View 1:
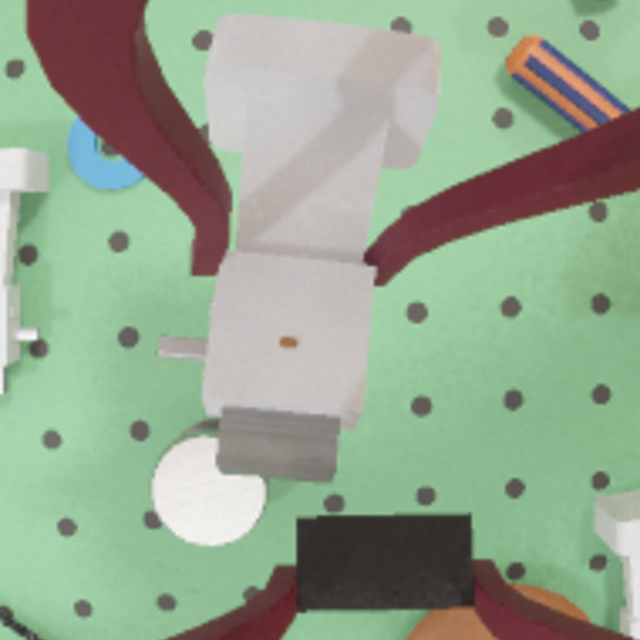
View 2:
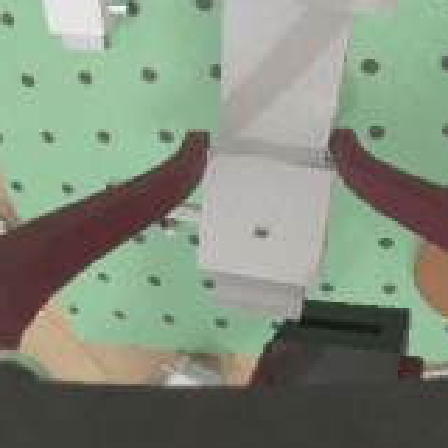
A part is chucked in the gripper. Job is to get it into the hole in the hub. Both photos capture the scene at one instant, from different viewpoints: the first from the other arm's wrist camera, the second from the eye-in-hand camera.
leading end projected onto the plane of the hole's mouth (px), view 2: (257, 335)
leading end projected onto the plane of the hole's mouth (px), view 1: (275, 517)
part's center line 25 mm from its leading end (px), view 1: (289, 336)
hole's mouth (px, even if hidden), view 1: (378, 520)
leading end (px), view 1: (274, 476)
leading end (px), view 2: (257, 309)
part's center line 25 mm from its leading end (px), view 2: (268, 206)
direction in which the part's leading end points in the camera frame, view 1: [-0.07, 0.99, -0.12]
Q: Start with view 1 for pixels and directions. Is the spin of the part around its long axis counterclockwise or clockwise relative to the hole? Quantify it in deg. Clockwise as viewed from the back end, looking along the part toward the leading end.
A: 7° counterclockwise
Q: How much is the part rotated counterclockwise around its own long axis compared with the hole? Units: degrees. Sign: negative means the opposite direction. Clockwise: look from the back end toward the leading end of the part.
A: 7
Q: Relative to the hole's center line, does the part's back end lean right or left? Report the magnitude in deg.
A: 6° right
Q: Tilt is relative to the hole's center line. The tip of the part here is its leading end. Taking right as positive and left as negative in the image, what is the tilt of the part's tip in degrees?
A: -6°
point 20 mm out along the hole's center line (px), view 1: (375, 412)
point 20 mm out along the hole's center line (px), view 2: (342, 248)
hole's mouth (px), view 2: (340, 325)
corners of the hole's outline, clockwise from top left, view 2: (301, 316), (383, 325), (380, 334), (295, 325)
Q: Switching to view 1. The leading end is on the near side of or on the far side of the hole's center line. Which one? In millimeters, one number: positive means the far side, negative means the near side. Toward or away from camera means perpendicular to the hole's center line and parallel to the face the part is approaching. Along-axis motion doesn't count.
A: -10
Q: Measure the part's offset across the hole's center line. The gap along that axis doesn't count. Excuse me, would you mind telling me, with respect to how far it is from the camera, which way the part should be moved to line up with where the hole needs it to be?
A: Farther from the camera
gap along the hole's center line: 7 mm
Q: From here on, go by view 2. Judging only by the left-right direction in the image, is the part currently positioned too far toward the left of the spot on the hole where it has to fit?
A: Yes
